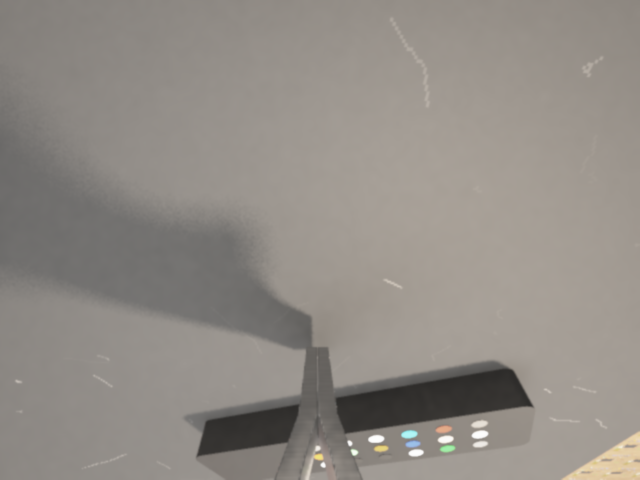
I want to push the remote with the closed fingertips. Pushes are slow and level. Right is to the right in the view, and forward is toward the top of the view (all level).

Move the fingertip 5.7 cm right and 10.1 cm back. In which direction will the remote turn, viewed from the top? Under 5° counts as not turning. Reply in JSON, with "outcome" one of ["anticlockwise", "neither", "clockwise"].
{"outcome": "clockwise"}

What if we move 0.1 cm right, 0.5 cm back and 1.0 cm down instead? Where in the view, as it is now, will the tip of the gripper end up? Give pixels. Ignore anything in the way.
[320, 349]
